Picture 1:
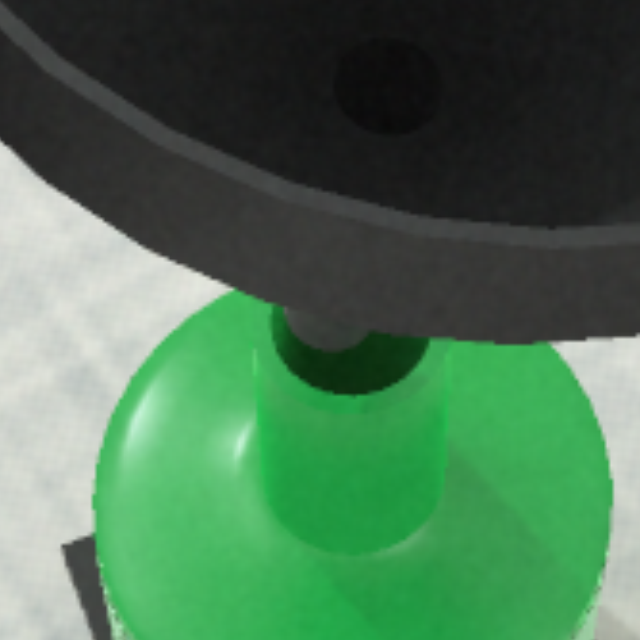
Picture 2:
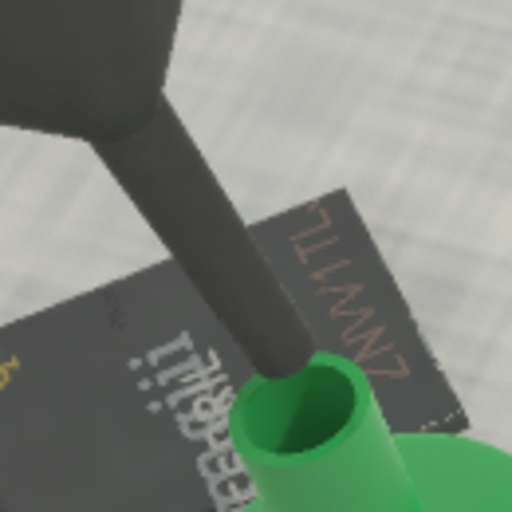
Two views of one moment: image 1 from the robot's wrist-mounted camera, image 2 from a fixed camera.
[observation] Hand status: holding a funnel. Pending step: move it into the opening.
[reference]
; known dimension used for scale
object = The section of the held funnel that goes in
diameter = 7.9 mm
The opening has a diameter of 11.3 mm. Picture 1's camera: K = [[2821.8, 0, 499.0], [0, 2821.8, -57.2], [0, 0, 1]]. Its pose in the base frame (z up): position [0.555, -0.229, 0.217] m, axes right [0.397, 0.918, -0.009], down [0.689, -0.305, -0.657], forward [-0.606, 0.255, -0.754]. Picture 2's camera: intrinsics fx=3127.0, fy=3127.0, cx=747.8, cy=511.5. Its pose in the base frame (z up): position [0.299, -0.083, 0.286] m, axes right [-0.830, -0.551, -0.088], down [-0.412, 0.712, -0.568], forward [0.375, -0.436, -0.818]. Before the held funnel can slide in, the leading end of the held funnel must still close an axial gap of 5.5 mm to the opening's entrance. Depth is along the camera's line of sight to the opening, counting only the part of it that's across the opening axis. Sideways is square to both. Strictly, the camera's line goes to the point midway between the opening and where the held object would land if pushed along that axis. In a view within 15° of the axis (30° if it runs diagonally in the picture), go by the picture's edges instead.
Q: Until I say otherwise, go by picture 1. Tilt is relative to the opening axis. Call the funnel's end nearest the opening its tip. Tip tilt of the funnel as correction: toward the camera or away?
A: As correction, the tip should be tilted 5° toward the camera.
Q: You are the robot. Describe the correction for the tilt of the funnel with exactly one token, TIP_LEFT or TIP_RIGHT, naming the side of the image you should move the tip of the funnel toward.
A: TIP_RIGHT
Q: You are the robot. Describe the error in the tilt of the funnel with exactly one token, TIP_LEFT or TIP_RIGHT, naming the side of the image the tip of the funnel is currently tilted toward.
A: TIP_LEFT
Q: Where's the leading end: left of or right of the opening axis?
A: Left
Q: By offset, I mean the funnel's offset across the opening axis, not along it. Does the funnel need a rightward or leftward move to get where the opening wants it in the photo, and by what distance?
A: Rightward, 1.4 mm
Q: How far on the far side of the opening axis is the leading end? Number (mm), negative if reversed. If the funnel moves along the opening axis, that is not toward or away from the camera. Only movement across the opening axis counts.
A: -1.6
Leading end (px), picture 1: (330, 306)
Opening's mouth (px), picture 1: (351, 321)
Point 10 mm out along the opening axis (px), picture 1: (351, 252)
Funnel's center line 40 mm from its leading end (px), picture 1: (402, 30)
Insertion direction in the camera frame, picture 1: [-0.04, 0.57, 0.82]
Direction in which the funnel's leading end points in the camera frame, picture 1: [-0.15, 0.49, 0.86]
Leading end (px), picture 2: (285, 353)
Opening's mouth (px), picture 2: (298, 408)
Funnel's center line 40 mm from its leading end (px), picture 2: (82, 53)
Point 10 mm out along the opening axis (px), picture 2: (267, 339)
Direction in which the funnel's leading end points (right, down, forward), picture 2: [0.32, 0.60, 0.73]
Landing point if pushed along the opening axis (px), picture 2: (302, 391)
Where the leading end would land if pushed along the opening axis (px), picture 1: (331, 343)
